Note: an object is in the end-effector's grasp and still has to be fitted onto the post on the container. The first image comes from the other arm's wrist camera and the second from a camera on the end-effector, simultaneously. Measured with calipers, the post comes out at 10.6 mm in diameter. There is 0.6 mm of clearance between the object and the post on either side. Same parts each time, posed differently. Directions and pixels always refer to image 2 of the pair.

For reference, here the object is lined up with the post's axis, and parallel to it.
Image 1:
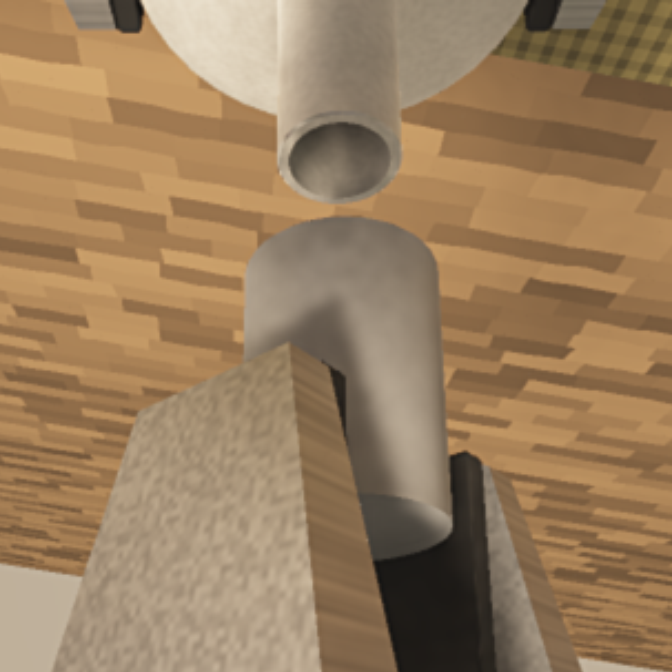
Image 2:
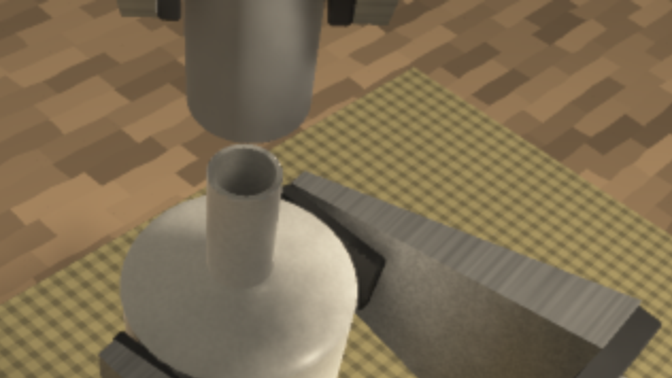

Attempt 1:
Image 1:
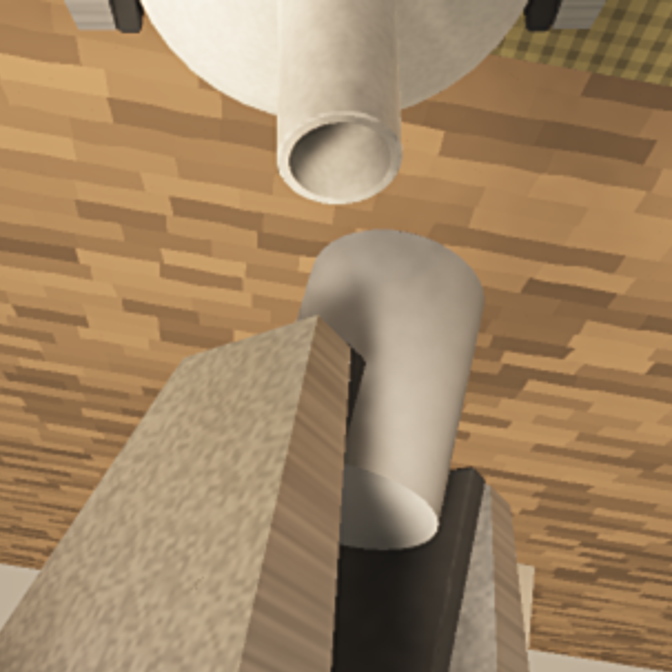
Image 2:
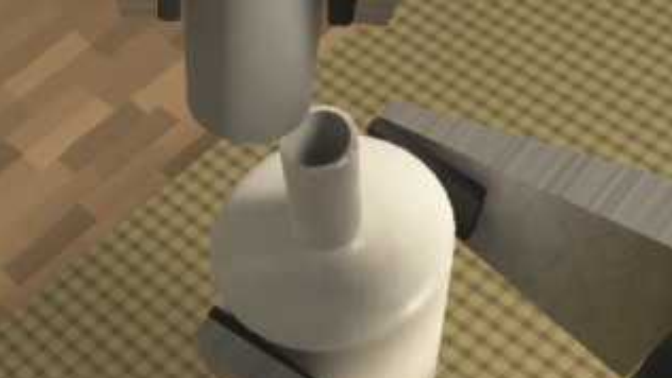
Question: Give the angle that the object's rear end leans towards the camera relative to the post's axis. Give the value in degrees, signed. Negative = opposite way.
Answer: -7
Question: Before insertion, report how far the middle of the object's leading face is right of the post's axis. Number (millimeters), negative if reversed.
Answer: -8
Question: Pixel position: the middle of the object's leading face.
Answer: [248, 99]
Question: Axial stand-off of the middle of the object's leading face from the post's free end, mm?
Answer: 9 mm
